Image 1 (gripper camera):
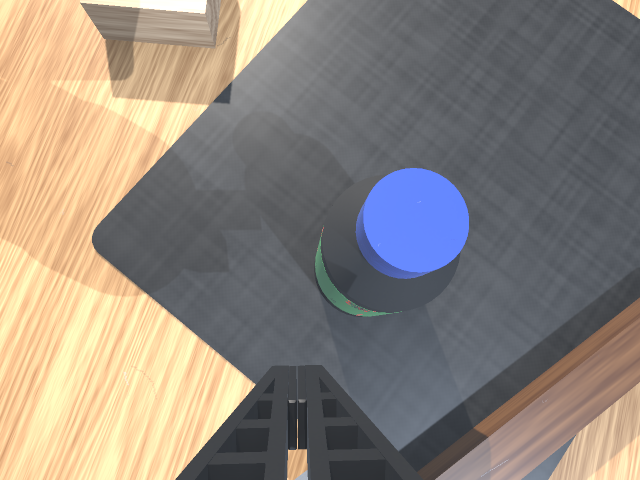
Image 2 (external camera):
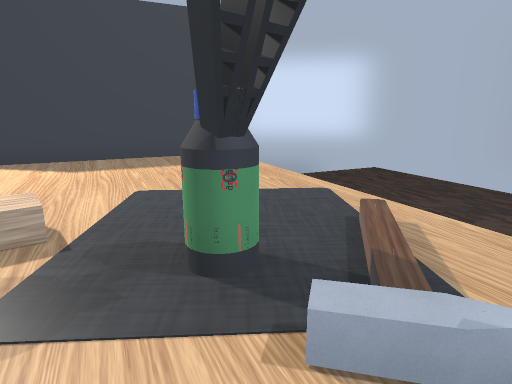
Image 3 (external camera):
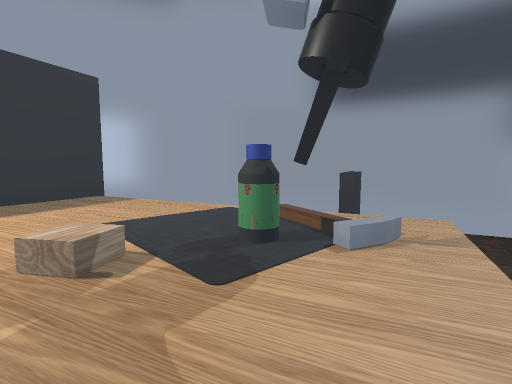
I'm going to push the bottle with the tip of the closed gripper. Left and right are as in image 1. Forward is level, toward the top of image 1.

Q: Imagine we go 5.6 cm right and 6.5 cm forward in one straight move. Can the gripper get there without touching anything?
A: No.
